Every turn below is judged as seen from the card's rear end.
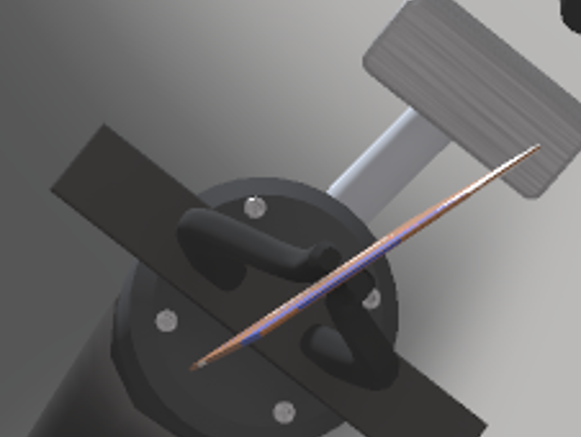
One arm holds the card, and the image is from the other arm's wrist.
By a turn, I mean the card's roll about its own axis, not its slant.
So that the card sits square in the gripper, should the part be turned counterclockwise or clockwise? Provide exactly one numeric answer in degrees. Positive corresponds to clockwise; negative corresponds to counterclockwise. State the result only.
19
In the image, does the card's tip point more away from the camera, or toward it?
Toward
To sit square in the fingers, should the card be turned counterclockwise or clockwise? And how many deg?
19° clockwise
